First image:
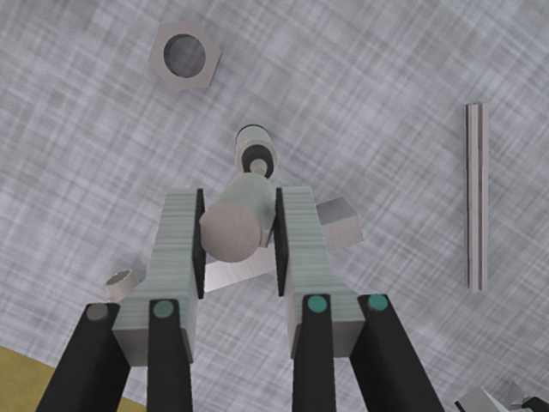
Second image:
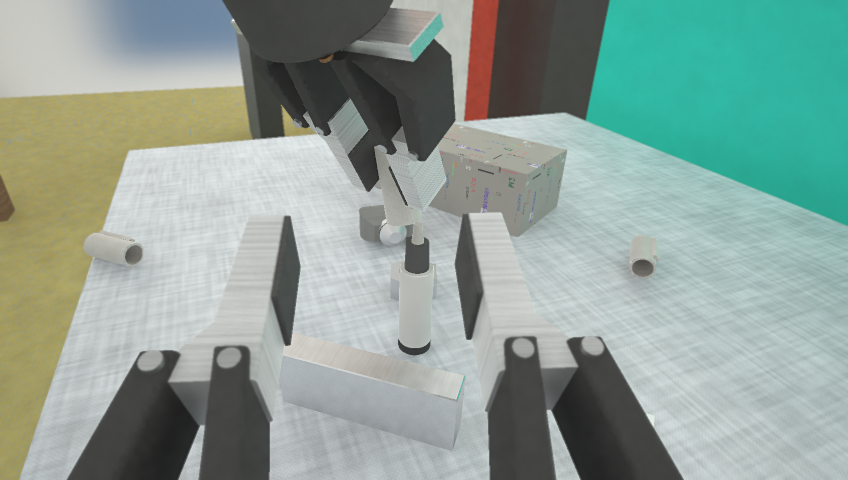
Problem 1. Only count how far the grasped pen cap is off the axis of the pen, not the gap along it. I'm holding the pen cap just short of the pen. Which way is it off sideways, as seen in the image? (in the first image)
Left.
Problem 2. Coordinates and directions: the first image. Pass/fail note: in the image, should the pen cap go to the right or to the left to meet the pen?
To the right
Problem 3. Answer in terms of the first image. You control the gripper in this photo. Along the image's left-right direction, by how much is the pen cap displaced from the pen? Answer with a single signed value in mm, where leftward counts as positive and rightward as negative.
+3 mm
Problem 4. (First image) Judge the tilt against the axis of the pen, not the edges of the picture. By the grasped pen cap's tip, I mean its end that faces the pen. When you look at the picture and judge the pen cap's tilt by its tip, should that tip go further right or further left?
The tip should go further left.
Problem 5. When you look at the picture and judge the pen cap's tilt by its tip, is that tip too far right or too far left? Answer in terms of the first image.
The tip is too far right.
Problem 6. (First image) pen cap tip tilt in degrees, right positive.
11
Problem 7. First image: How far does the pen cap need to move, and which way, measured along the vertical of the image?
8 mm toward the top
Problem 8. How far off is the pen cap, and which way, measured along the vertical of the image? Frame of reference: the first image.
8 mm toward the bottom
